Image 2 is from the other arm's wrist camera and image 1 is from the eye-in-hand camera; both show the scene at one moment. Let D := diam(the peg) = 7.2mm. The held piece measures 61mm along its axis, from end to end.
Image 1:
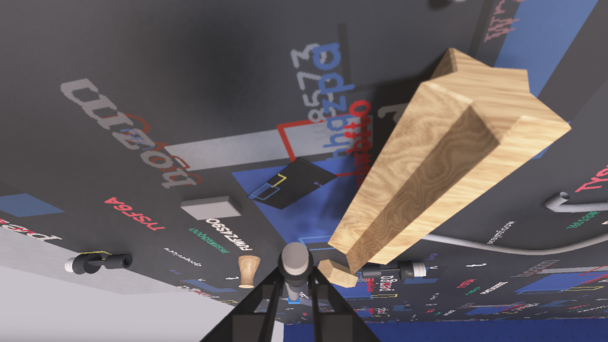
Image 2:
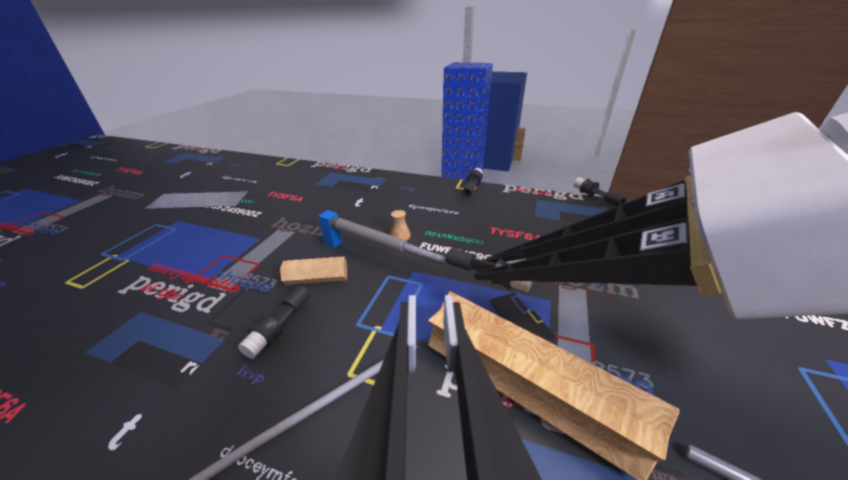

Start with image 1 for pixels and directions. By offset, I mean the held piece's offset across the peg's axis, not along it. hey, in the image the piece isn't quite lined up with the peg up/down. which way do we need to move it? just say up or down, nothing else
up

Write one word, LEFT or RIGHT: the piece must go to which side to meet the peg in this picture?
LEFT

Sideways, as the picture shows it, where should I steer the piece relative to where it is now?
Further left
